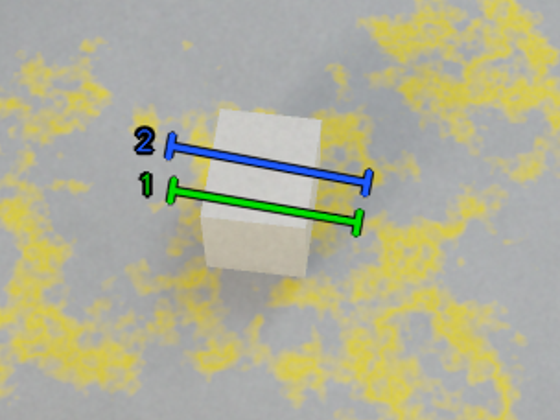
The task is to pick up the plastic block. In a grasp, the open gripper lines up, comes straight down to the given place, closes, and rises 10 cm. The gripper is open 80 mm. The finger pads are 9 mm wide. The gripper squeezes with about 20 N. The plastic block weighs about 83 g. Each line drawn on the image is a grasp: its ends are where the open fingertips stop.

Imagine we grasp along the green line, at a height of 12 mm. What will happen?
It's held firmly, and lifts cleanly.
